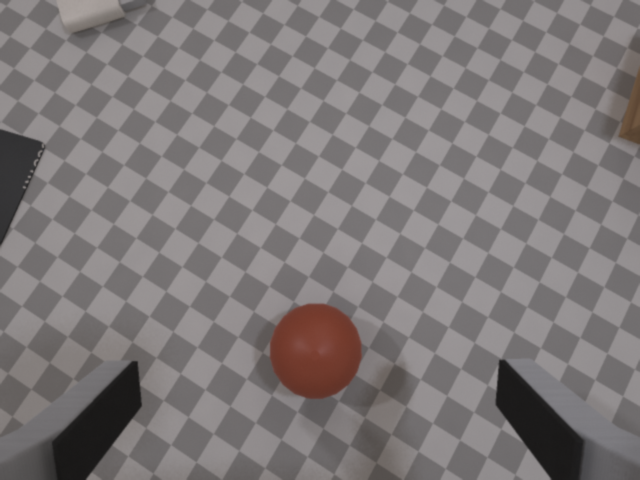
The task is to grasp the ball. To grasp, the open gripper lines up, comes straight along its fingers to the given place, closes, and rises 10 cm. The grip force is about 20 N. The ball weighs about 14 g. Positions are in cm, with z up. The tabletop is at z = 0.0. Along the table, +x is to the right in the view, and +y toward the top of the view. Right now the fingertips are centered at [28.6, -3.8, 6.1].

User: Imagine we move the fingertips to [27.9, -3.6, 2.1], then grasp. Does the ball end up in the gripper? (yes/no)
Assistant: yes

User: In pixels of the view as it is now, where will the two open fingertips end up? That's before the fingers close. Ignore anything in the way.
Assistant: [170, 356] and [428, 355]

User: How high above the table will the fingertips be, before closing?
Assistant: 2.1 cm
